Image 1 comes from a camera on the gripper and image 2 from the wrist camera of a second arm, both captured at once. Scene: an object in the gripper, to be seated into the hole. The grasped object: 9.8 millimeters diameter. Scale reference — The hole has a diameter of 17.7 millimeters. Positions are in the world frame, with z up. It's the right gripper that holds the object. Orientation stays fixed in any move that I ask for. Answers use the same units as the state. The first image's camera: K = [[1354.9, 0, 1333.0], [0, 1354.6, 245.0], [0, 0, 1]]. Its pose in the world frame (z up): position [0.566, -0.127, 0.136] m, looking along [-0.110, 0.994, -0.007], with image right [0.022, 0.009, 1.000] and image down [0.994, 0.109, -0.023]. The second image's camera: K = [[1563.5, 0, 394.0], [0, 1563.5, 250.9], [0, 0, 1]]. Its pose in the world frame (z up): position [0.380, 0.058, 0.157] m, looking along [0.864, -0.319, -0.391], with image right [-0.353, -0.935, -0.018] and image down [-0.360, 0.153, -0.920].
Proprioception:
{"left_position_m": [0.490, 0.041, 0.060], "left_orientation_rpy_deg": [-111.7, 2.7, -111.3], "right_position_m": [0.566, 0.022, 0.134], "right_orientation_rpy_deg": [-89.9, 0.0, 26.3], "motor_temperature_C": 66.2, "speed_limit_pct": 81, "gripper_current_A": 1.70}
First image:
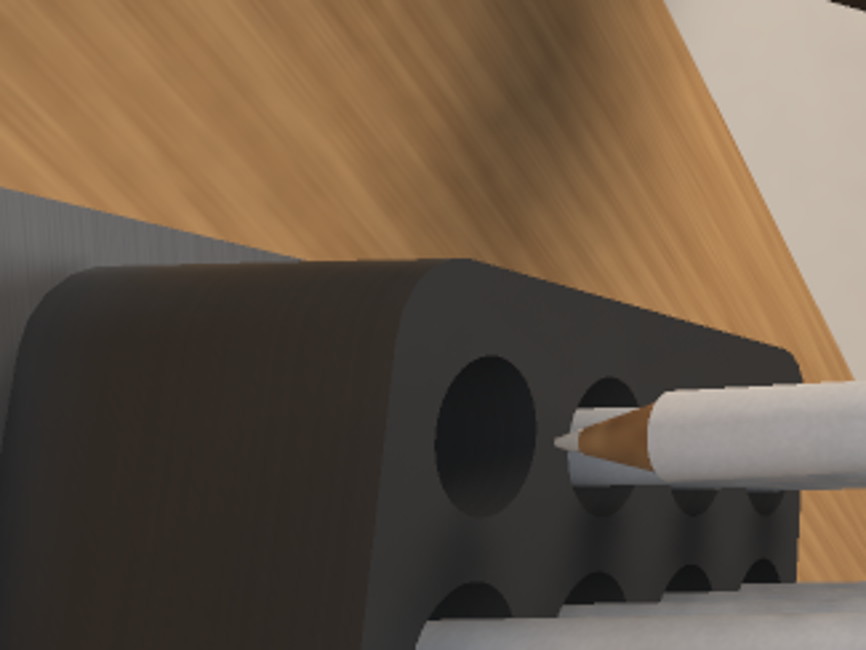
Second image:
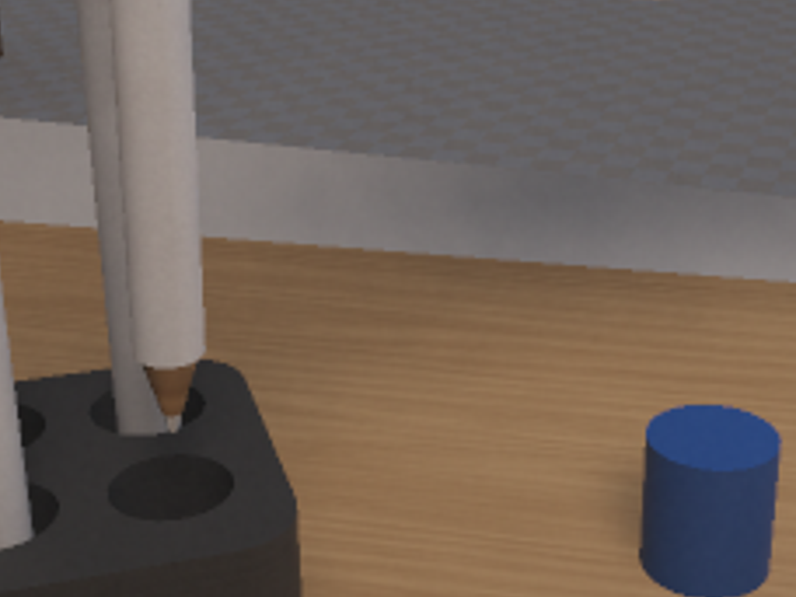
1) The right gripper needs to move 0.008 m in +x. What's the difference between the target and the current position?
[0.008, 0.000, 0.000]
